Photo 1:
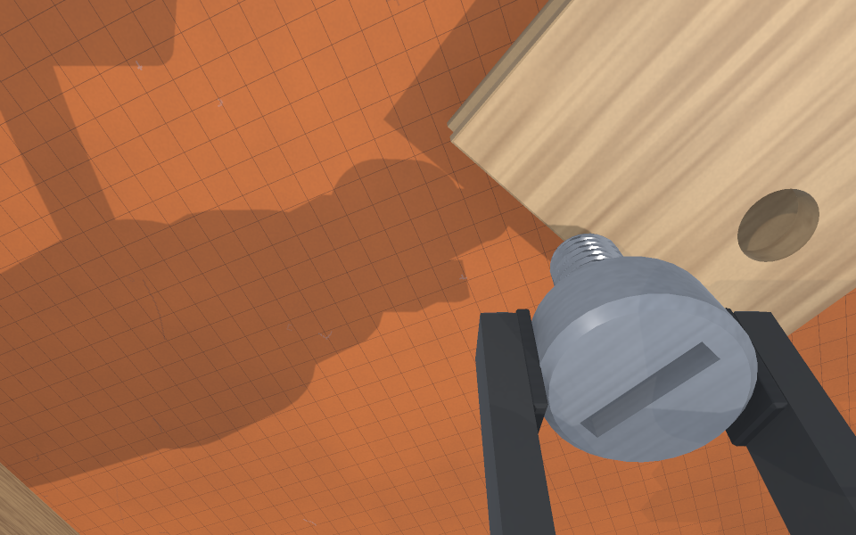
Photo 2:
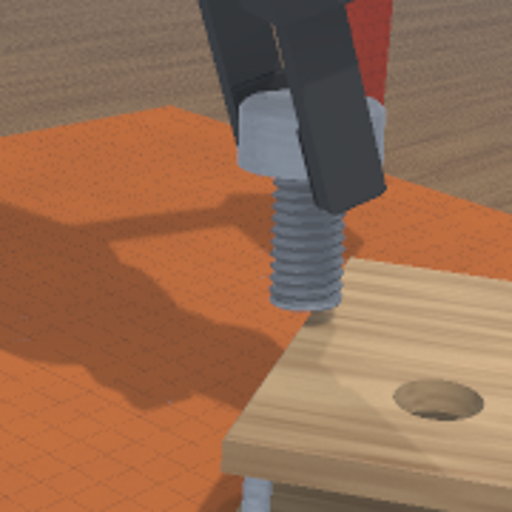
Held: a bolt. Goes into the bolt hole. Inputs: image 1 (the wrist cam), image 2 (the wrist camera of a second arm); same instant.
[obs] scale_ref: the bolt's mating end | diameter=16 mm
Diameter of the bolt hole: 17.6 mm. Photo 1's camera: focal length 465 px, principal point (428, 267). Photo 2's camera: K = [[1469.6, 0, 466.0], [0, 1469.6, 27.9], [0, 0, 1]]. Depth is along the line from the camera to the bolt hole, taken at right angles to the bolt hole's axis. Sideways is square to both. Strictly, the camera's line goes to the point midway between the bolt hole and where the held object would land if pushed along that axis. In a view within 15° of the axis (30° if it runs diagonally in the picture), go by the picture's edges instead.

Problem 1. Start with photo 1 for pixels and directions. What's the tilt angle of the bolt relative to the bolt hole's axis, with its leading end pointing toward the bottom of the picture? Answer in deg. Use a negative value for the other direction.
-3
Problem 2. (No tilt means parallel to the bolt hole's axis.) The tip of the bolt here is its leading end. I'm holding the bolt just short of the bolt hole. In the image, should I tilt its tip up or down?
Down
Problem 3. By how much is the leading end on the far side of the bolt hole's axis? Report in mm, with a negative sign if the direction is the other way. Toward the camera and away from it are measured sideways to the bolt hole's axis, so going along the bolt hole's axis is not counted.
-31.1
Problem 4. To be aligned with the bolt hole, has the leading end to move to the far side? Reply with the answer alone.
yes
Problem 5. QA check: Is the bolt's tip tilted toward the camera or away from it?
The tip is tilted 4° away from the camera.
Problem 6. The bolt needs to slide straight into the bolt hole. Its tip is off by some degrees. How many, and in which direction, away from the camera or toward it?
4 degrees, away from the camera.
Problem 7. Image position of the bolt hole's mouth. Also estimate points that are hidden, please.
(777, 226)
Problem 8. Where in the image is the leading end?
(584, 264)
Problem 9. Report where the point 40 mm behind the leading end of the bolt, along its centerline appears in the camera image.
(638, 377)
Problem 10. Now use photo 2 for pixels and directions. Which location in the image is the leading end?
(305, 301)
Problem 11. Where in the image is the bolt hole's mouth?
(438, 399)
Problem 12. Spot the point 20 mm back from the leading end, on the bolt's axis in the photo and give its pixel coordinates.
(309, 209)
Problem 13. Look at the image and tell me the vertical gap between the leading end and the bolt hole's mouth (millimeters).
3.8 mm
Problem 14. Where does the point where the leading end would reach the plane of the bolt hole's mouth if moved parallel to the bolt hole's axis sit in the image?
(304, 318)
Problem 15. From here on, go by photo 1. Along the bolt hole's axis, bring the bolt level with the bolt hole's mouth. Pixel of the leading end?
(579, 257)
